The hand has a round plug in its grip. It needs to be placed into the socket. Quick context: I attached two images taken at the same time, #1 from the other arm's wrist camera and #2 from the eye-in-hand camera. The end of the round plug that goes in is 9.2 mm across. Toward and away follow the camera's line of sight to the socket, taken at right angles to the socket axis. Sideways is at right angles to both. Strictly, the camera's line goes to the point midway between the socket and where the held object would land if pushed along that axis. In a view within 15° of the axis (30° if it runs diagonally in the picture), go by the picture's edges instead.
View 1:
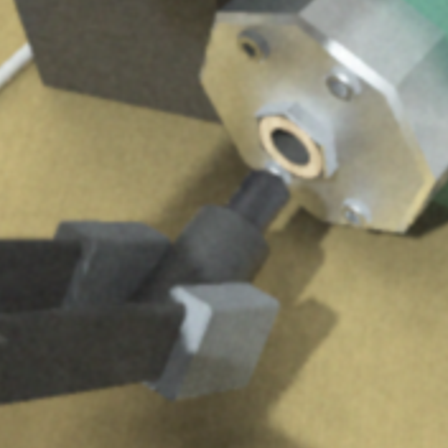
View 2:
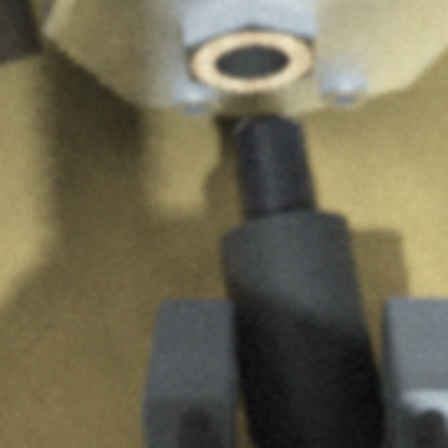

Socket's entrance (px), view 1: (290, 147)
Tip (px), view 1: (273, 181)
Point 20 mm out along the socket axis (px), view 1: (224, 214)
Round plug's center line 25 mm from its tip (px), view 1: (199, 279)
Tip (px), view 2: (265, 124)
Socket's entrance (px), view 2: (252, 62)
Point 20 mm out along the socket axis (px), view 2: (262, 216)
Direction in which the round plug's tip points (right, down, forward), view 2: [-0.14, -0.91, 0.39]
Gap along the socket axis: 7.2 mm
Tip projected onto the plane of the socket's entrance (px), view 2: (261, 71)
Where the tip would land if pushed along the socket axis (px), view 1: (296, 158)

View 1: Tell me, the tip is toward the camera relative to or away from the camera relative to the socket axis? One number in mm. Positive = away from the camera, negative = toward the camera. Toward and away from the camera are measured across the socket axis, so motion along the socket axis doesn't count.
1.4

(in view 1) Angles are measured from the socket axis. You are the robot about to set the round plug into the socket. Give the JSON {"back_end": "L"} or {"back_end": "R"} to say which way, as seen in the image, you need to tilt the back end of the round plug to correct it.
{"back_end": "L"}

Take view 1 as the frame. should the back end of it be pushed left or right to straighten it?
left

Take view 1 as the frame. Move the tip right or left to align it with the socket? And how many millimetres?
Left, 2.2 mm

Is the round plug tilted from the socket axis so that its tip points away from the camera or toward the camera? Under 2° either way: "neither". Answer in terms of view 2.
Toward

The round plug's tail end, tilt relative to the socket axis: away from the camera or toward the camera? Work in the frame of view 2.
Away

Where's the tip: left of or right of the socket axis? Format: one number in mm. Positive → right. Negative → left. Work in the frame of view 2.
1.0
